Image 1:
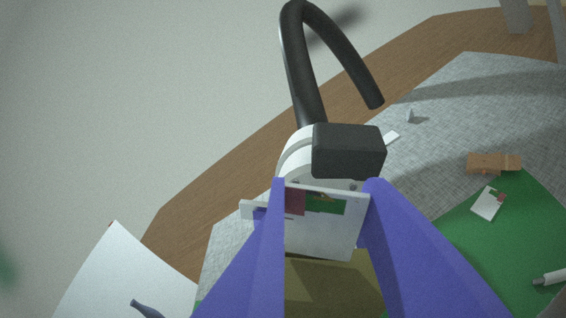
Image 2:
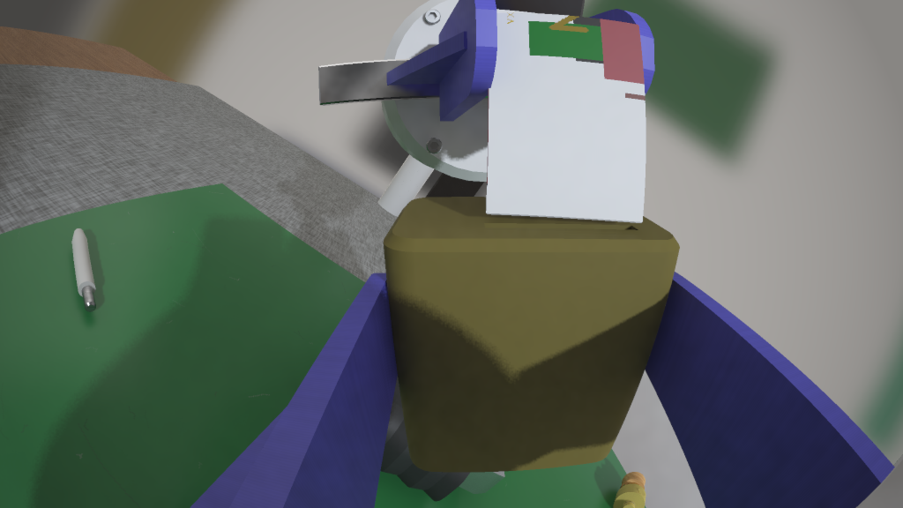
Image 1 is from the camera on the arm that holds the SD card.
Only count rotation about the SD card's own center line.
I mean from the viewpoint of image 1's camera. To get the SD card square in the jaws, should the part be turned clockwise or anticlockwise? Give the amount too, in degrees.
Anticlockwise, 15.6°

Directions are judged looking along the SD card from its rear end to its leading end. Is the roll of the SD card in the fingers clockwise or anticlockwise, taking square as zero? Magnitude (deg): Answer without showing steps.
Clockwise, 15.6°
